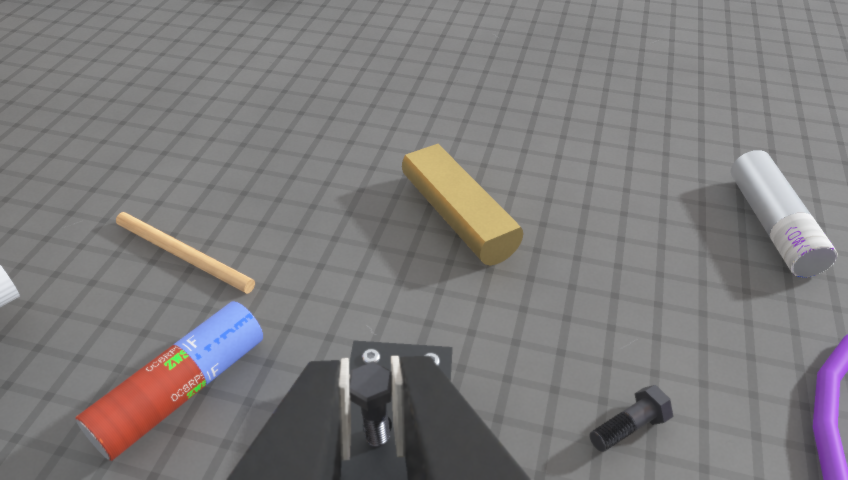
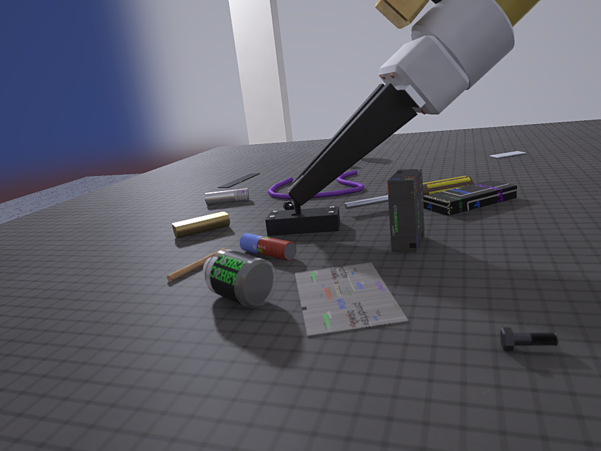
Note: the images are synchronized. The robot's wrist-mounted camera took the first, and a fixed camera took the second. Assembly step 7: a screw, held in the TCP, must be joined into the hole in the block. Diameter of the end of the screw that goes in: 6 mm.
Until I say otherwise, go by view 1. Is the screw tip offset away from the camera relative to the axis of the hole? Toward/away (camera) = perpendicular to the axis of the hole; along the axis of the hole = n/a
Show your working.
View 1: bottom at (377, 436), hole at (377, 425)
View 2: bottom at (298, 213), hole at (295, 214)
Let g be the gap along the axis, d the offset away from view 1's camera, and s the offset to the right in view 1
s ≈ -0.1 mm
In view 1 it looks -2.5 mm out along the axis: 0.52 g + 0.85 d = -2.5
In view 2 it looks 0.2 mm out along the axis: 0.96 g - 0.01 d + 0.27 s = 0.2
Solving: g = 0.2 mm, d = -3.1 mm
Answer: No

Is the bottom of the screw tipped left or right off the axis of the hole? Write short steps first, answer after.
Bottom at (377, 436)
20 mm back along its center line: (370, 386)
If it were straight, that would be at (374, 388)
The difference has a component of 3.1 px left
At about 4.56 px/mm, that's 3.1 / 4.56 = 0.7 mm
Its rear end leans asin(0.7 / 20) = 2° that way, so its bottom points right
Answer: Right

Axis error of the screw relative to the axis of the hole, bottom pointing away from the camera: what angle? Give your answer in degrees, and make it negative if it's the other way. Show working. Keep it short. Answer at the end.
Bottom at (377, 436)
20 mm back along its center line: (370, 386)
If it were straight, that would be at (374, 388)
The difference has a component of 1.9 px away from the camera
At about 3.82 px/mm, that's 1.9 / 3.82 = 0.5 mm
Its rear end leans asin(0.5 / 20) = 1° that way, so its bottom points toward the camera
Answer: -1
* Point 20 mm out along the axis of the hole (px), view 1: (373, 377)
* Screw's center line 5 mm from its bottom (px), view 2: (297, 208)
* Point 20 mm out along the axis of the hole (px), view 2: (292, 192)
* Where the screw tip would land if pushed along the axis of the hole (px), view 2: (298, 214)
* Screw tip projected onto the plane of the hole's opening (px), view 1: (377, 436)
